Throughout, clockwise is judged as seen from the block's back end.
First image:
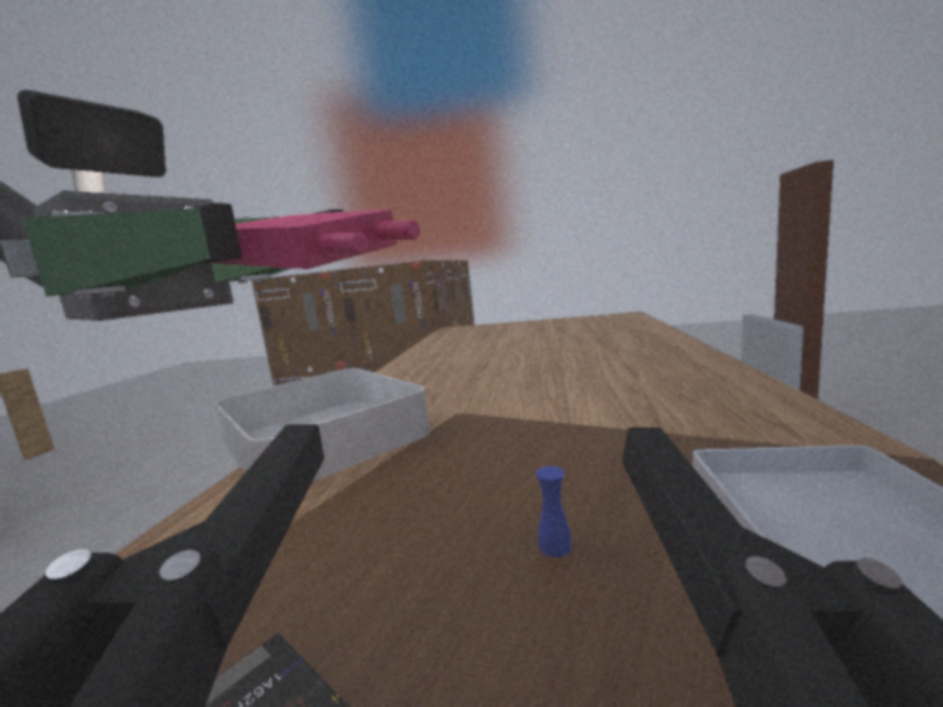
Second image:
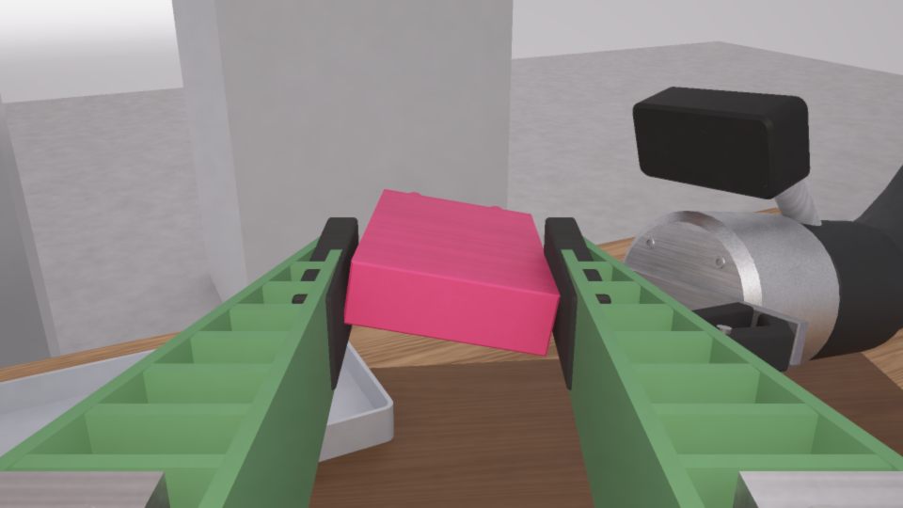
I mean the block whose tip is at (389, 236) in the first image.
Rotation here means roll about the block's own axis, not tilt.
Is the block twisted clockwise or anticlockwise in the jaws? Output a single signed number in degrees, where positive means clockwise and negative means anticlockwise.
+10
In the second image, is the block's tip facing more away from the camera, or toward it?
Away
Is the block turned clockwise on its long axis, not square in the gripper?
Yes
